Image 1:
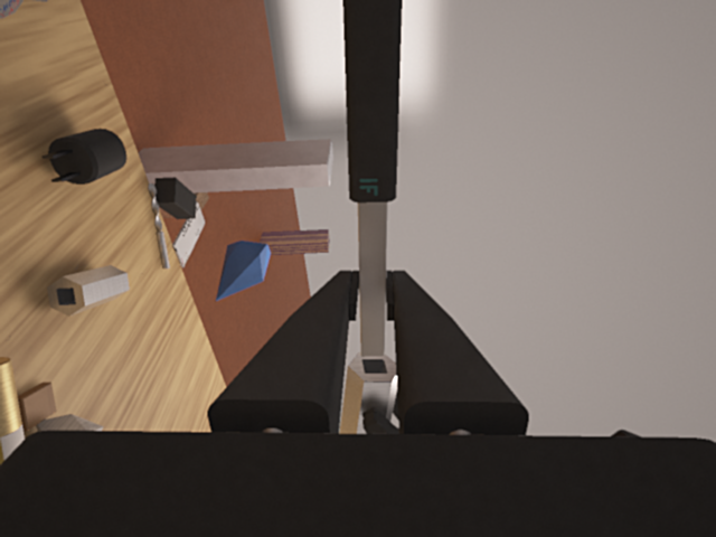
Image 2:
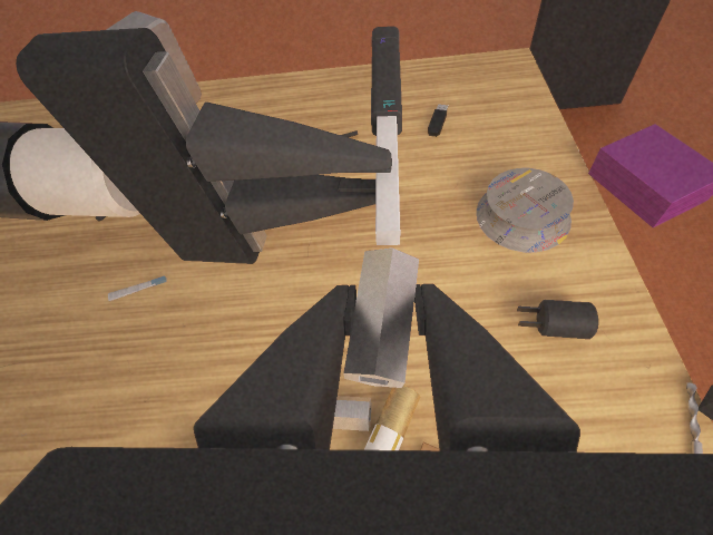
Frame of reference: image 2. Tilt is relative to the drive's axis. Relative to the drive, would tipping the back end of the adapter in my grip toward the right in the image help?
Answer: Yes
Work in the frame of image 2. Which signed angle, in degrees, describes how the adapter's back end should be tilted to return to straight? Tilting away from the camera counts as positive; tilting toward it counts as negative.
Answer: -8°
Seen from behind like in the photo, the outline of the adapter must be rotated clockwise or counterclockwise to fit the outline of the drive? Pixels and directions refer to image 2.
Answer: counterclockwise
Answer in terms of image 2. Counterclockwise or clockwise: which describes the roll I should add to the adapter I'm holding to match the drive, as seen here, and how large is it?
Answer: Counterclockwise, 5°.
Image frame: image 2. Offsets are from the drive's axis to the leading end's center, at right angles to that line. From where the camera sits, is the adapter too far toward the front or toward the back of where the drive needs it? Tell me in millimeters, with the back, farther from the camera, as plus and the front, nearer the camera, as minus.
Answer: -1.0 mm
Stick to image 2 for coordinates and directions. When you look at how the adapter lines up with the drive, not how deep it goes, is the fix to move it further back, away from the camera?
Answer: Yes
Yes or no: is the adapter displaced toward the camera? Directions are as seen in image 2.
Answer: Yes
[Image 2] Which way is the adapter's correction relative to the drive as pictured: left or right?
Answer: Left
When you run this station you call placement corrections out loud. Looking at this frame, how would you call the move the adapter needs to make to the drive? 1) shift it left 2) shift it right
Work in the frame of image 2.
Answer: 1
